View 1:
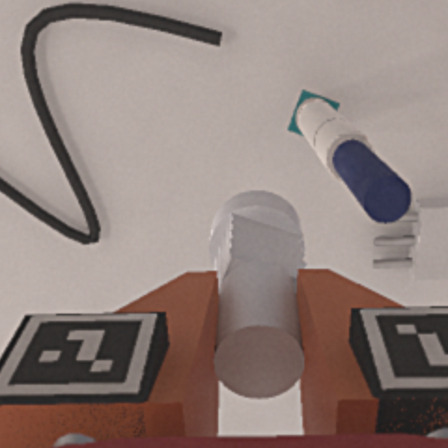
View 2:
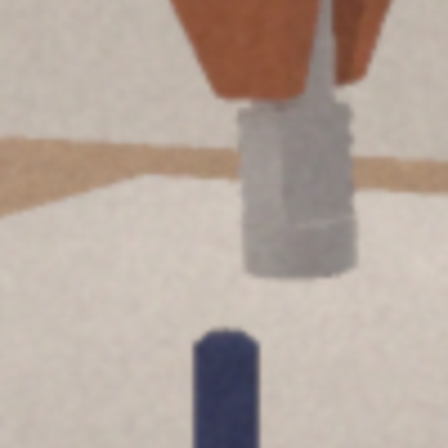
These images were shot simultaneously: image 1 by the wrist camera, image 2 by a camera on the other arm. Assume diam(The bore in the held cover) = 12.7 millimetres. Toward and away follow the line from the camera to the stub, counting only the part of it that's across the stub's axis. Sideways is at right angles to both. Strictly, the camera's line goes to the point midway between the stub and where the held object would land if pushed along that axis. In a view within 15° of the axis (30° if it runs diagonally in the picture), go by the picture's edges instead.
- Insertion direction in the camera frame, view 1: [-0.03, -0.47, 0.88]
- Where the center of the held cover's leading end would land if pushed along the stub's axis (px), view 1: (256, 230)
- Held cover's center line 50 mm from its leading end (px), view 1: (258, 351)
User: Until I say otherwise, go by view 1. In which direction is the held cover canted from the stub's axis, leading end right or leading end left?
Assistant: Right
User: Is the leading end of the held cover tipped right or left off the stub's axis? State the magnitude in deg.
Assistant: Right, 5 degrees
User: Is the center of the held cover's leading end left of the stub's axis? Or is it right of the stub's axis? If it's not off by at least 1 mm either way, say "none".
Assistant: Left
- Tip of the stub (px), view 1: (389, 202)
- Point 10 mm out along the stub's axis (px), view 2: (226, 280)
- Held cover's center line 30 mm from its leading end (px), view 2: (293, 107)
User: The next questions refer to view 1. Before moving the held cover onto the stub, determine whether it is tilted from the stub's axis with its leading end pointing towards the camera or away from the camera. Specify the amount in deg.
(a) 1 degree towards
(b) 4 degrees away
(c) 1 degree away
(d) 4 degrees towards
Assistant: d
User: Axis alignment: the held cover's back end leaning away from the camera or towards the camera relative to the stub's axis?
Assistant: Away
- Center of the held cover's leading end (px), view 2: (300, 267)
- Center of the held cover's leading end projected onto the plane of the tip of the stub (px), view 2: (300, 280)
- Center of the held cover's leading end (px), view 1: (256, 233)
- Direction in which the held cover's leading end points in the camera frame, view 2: [0.07, 0.96, 0.28]
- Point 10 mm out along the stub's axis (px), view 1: (400, 214)
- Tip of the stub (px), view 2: (226, 336)
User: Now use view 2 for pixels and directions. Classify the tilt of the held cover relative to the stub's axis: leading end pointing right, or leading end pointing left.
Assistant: Right
